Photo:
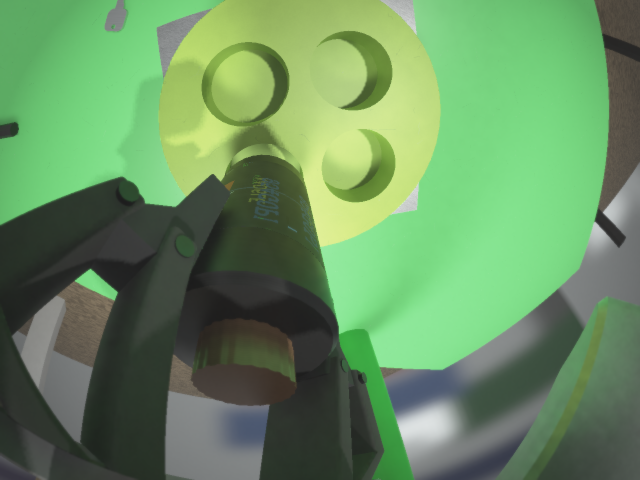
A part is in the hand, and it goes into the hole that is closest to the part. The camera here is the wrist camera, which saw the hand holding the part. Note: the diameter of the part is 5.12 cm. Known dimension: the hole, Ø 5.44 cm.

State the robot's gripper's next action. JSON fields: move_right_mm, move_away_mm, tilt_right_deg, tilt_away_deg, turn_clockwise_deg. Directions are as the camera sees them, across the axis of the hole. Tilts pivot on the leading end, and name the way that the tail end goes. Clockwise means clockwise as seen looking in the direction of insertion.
{"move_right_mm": -0.4, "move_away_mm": 0.8, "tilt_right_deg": 2, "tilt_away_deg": -1, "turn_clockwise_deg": 0}
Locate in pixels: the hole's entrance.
[263, 183]
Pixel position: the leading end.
[263, 197]
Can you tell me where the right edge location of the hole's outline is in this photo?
[303, 186]
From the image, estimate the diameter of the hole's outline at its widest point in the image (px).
80
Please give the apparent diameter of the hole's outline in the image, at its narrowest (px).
75
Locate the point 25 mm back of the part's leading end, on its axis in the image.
[259, 217]
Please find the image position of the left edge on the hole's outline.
[224, 180]
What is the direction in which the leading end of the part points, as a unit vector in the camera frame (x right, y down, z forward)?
[-0.15, -0.55, 0.82]
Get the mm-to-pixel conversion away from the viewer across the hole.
1.4
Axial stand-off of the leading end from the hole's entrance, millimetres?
26 mm
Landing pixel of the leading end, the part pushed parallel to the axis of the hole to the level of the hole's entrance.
[264, 182]
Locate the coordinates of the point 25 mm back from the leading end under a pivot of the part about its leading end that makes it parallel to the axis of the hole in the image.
[261, 216]
